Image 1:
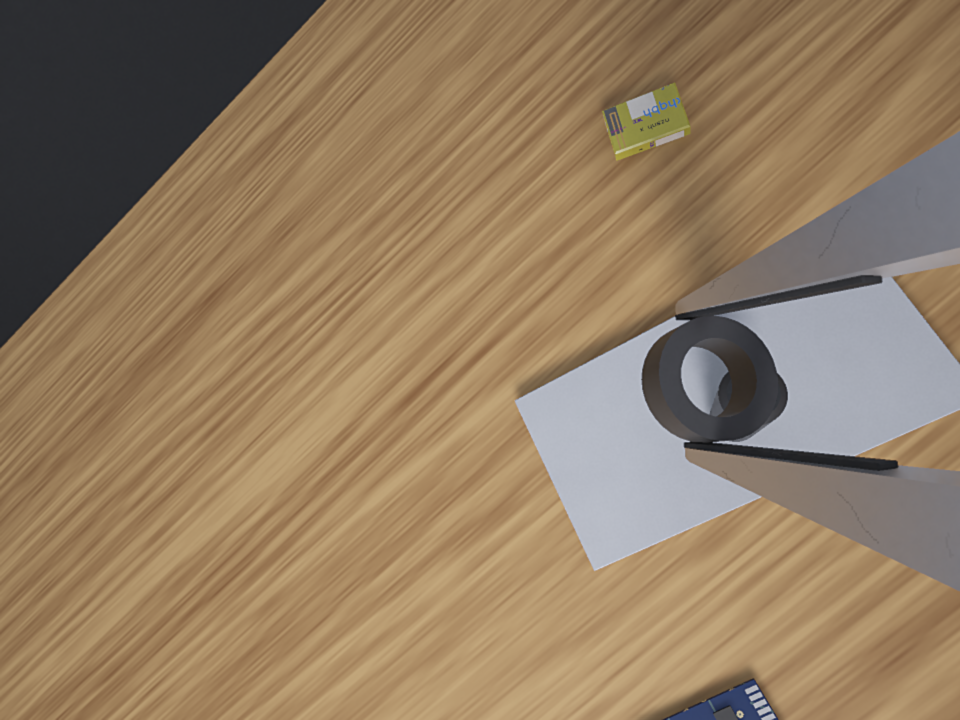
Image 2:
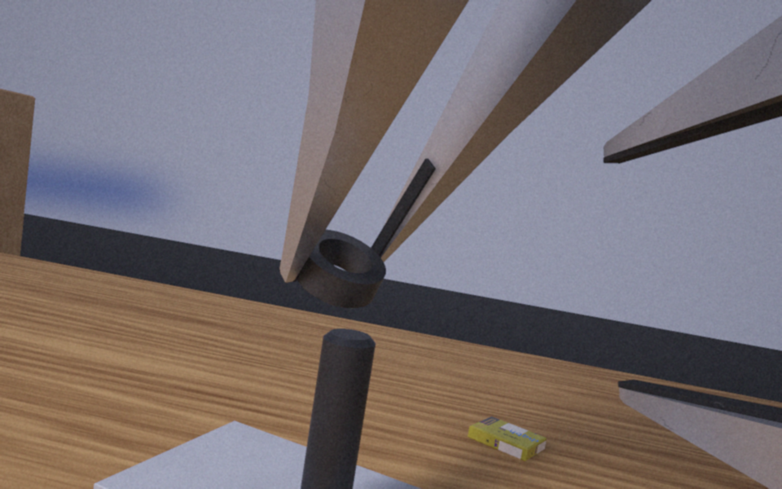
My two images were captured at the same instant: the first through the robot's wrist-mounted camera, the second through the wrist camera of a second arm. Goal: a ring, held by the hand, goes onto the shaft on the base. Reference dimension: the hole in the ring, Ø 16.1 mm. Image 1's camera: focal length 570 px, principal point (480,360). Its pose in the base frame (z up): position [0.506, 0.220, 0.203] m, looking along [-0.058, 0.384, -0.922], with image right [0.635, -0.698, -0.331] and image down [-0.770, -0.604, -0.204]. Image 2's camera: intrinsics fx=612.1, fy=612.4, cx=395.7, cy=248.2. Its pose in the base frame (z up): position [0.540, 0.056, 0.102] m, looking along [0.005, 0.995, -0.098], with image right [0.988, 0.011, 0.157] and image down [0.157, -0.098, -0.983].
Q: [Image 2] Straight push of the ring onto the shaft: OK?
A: Not yet. Swing the ring's back end 15 degrees left and 23 degrees to the far side, pivoting on its lower end. Shift the ring 7.0 mm right and 10.1 mm to the near side. Then slide it straight on.
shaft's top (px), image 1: (753,393)
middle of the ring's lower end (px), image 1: (697,383)
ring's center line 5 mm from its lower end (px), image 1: (709,380)
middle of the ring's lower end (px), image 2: (333,279)
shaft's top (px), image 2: (350,334)
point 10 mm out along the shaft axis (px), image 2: (355,298)
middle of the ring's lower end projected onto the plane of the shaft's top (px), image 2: (327,322)
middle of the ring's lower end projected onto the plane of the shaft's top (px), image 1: (695,392)
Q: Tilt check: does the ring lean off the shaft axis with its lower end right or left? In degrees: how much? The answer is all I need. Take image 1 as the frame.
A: 27 degrees left
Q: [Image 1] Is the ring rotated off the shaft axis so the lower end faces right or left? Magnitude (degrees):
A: 27 degrees left
